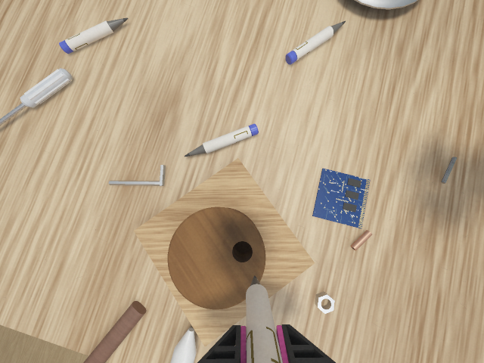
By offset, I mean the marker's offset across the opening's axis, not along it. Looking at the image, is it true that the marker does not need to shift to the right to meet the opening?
Yes
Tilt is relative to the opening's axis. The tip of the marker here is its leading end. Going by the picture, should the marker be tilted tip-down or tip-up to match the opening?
tip-down
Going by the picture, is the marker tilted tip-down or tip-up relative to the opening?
tip-up
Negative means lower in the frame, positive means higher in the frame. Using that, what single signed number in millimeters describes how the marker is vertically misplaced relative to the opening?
-12.6 mm
